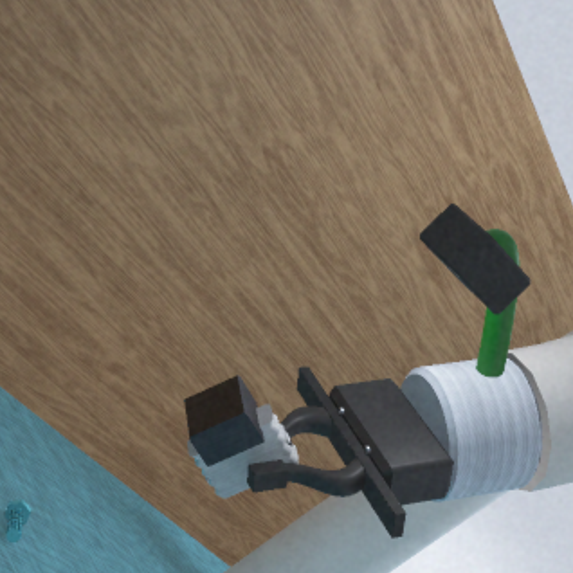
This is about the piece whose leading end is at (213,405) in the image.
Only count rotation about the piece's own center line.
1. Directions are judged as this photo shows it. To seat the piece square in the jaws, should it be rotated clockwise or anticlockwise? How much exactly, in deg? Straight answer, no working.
11.8° anticlockwise

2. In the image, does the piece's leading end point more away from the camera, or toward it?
Toward

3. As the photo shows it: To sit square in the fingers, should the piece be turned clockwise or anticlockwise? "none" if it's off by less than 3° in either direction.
Anticlockwise

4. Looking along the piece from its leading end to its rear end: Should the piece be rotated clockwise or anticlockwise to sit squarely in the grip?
Anticlockwise
